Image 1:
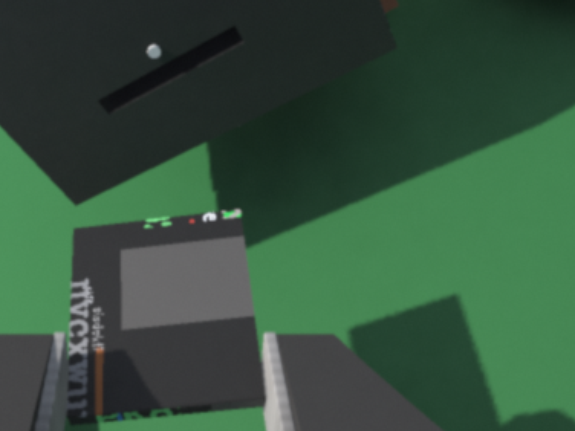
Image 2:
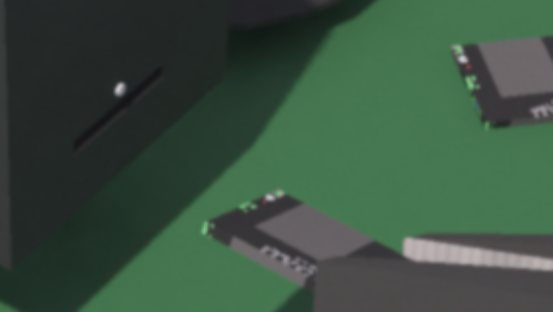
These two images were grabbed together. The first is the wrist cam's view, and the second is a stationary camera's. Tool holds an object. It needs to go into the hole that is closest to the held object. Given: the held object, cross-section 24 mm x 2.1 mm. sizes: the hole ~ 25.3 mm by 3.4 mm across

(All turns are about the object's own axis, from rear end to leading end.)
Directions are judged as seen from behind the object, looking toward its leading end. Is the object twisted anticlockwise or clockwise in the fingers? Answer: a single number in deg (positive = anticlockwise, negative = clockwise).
7
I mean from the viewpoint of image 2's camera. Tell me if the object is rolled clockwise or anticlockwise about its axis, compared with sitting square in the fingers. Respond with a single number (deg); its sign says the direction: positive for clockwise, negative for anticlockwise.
-7
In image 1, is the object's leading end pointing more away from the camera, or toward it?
Away
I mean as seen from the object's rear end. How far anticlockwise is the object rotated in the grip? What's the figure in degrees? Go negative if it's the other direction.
7
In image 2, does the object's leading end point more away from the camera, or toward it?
Away
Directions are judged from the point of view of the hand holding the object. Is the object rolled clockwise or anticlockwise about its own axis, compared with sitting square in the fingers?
Anticlockwise
